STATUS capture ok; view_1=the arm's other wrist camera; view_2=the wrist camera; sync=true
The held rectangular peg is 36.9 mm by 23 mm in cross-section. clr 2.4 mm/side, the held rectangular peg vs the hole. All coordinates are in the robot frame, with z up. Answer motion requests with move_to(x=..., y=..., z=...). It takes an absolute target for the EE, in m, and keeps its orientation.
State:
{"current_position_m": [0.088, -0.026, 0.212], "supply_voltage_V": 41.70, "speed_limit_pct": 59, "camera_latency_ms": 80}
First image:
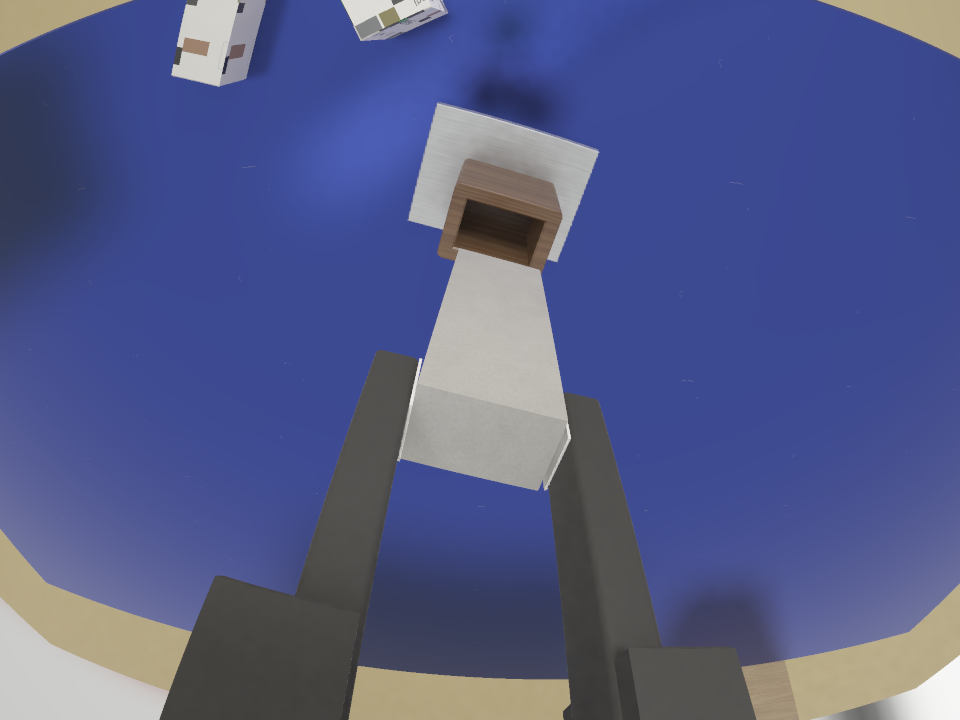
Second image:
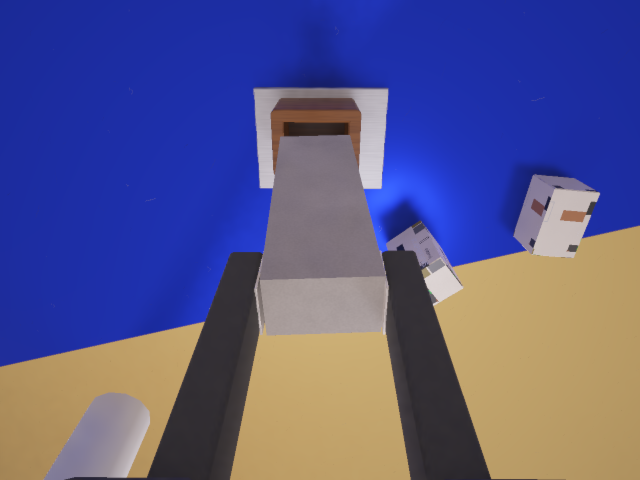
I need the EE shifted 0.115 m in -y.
move_to(x=0.088, y=-0.141, z=0.212)
